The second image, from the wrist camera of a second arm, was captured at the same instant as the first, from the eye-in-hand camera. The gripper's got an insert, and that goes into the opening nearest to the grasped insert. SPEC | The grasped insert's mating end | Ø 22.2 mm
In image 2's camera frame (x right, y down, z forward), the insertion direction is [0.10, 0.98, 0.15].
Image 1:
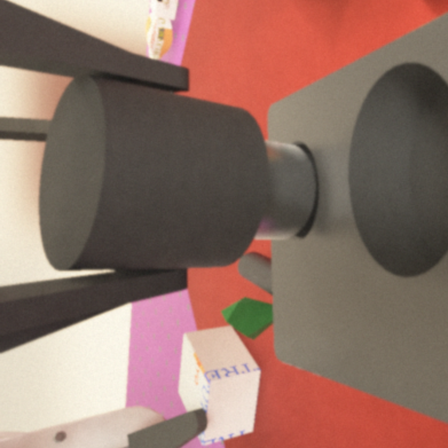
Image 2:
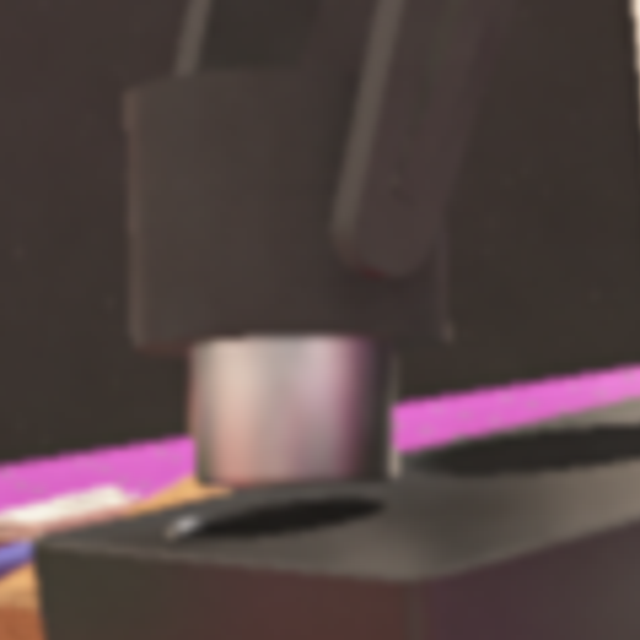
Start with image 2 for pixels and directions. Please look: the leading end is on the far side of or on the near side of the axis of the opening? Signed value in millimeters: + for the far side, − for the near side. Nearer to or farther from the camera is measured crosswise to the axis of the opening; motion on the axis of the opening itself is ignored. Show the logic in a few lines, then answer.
Image 2: leading end at (296, 485), opening at (277, 518)
Image 1: leading end at (288, 192), opening at (296, 190)
Let g be the gap along the axis, d the offset away from image 2's camera, and s the offset to the right in image 2
s ≈ 2.5 mm
In image 2 it looks 3.3 mm out along the axis: 0.99 g + 0.15 d = 3.3
In image 1 it looks 0.3 mm across the axis (down is positive): -0.84 d + 0.54 s = 0.3
Solving: g = 3.1 mm, d = 1.2 mm
=> 1.2
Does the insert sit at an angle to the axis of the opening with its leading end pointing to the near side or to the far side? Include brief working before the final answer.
If it were straight, the insert would be seen about 82° from end-on
It's seen about 91° from end-on
Its tail end leans 91 - 82 = 9° to the far side, so its leading end points to the near side
=> near side
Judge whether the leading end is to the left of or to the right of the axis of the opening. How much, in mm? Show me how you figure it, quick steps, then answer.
Leading end at (296, 485), opening at (277, 518)
Gap along the axis ≈ 3.2 mm
Pushed straight in, it lands at (299, 513)
Its miss has a component of 22.7 px right
Scale that way ≈ 9.21 px/mm
Offset = 22.7 / 9.21 = 2.5 mm
=> right, 2.5 mm
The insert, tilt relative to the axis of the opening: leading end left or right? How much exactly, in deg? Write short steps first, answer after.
Leading end at (296, 485)
30 mm back along its center line: (288, 210)
If it were straight, that would be at (262, 210)
The difference has a component of 25.9 px right
At about 9.25 px/mm, that's 25.9 / 9.25 = 2.8 mm
Its tail end leans asin(2.8 / 30) = 5° that way, so its leading end points left
=> left, 5°
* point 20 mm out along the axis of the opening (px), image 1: (207, 190)
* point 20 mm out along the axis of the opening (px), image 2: (254, 335)
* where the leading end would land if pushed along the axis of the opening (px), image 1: (301, 192)
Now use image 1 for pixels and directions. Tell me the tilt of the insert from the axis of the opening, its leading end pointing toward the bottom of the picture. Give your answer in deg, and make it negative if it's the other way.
5
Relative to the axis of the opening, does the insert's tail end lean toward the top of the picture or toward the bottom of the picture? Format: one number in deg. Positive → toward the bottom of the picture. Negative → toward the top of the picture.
-5
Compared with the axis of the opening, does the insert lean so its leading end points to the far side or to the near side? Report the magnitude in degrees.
far side, 10°
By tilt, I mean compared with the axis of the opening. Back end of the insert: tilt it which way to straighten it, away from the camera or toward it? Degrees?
Away from the camera, 10°
